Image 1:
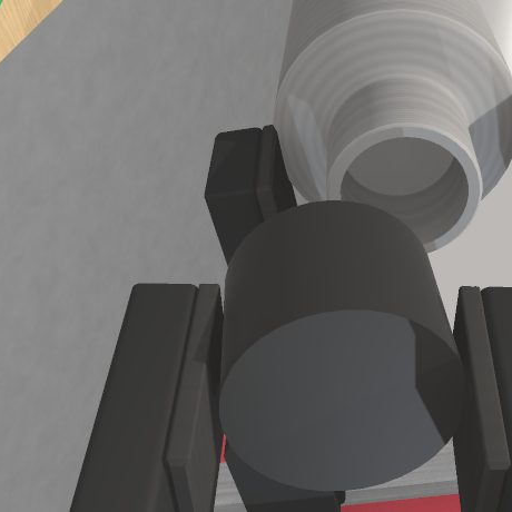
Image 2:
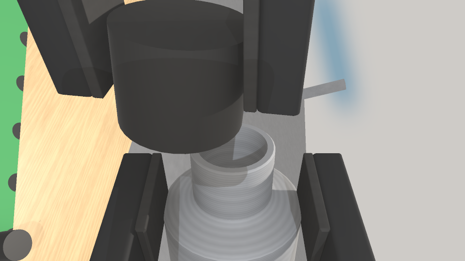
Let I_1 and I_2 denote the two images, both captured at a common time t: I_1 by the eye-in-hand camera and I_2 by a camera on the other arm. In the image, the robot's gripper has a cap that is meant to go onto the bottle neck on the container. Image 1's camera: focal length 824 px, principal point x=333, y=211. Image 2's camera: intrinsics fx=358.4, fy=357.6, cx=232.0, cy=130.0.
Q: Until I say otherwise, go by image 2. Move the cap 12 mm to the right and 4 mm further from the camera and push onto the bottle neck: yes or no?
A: No. Swing the cap's back end 5.2° to the left, pivoting on its leading end. Then make that move, and slide it straight on.
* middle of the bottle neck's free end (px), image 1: x=404, y=194
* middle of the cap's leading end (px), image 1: x=328, y=287
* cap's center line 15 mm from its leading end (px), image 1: x=339, y=366
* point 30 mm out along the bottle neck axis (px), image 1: x=421, y=335
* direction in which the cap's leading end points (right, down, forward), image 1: [-0.08, -0.53, 0.84]
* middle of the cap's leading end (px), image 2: x=181, y=115
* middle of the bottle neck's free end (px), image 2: x=232, y=145
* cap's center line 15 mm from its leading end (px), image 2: x=182, y=53
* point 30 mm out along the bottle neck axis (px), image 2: x=232, y=29
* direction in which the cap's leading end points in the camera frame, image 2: [-0.09, 0.81, 0.59]
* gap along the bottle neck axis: 12 mm
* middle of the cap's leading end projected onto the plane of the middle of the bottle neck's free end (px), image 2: x=185, y=158
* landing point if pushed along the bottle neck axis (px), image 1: x=330, y=236

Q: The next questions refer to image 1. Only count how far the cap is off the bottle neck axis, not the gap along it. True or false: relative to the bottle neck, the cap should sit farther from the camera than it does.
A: False

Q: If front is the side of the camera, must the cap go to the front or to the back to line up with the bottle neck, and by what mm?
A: To the front, 6 mm.
